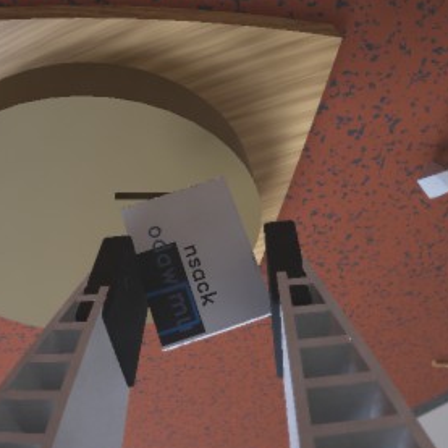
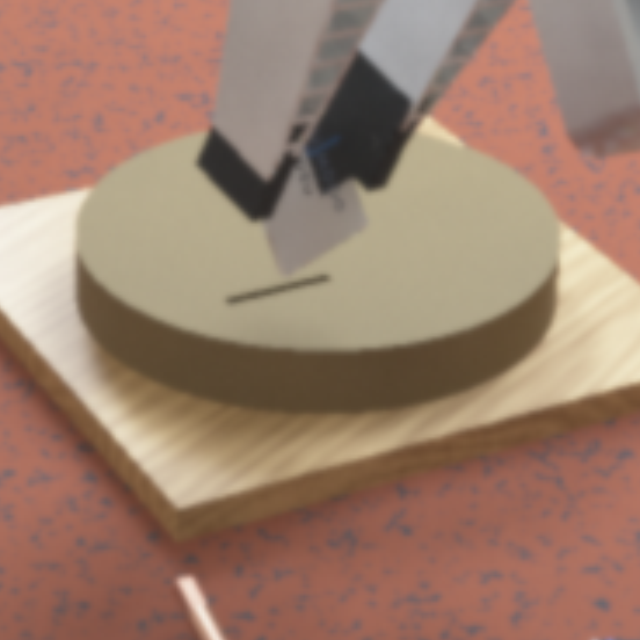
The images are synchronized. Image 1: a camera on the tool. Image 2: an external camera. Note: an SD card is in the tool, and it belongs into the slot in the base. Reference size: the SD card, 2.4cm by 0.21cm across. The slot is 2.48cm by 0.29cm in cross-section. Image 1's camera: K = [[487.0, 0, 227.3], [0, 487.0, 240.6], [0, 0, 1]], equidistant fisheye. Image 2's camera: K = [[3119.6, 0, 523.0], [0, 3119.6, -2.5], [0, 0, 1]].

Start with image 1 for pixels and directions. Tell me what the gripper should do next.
Swing the SD card's back end 10 degrees left and 20 degrees towards the camera, pivoting on its leading end. Twist it 15 degrees clockwise, as seen from its back end. Move the SD card 0.0031 m left and 0.0195 m away from the camera. Then guide it straight in.
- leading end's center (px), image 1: (172, 193)
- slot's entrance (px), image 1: (160, 195)
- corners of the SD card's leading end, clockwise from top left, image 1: (119, 208), (224, 175), (224, 179), (121, 212)
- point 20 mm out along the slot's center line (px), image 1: (166, 253)
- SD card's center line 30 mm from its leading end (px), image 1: (216, 323)
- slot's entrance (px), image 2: (278, 289)
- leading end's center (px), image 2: (325, 251)
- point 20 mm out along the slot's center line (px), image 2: (280, 205)
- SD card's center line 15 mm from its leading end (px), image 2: (302, 185)
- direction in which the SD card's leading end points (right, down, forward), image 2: [0.30, 0.92, 0.26]
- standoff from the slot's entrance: 0.0186 m
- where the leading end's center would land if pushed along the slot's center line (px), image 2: (323, 330)
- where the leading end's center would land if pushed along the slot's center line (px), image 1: (165, 140)
